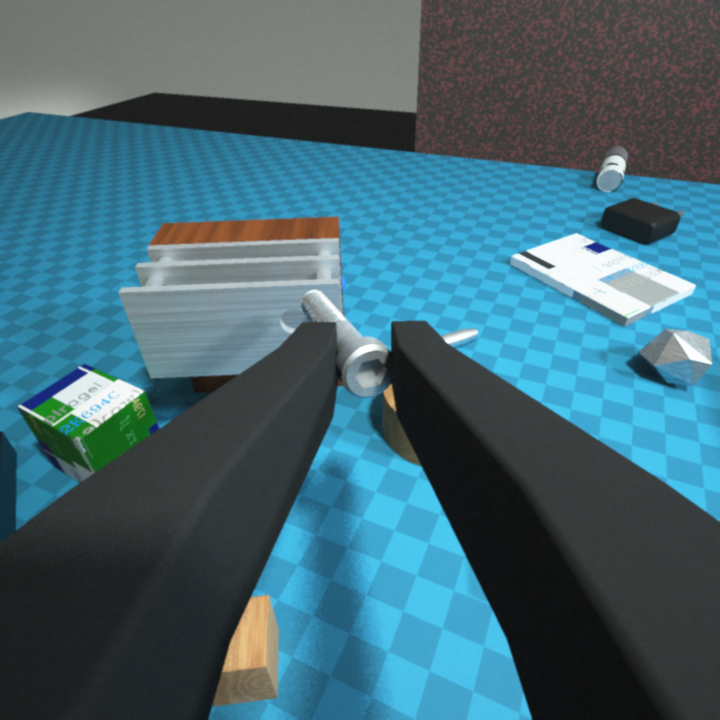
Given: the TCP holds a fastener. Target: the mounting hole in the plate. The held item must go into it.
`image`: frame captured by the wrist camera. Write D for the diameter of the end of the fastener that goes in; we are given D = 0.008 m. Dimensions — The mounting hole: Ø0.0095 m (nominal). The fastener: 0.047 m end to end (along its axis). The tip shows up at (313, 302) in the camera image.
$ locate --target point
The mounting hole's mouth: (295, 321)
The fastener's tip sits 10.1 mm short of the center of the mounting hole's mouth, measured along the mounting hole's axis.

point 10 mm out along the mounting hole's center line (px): (293, 340)

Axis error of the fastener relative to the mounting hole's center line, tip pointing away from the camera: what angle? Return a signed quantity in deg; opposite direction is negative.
15

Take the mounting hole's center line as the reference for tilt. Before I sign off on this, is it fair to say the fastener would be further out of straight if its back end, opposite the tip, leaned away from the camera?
No
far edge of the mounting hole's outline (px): (294, 333)

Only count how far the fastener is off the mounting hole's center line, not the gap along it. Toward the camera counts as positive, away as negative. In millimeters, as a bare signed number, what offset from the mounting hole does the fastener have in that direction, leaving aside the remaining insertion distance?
14.2

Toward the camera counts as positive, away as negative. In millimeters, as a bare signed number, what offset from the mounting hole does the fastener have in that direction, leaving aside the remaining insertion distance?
14.2
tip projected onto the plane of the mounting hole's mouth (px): (314, 285)
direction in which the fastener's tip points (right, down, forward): [-0.33, -0.41, 0.85]
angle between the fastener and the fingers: 21°
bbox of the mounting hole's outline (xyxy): [280, 309, 309, 333]
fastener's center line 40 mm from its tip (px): (359, 359)

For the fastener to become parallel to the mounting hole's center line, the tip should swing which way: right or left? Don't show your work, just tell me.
right

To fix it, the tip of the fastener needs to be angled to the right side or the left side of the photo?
It needs to be angled to the right side.
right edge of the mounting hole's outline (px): (309, 323)
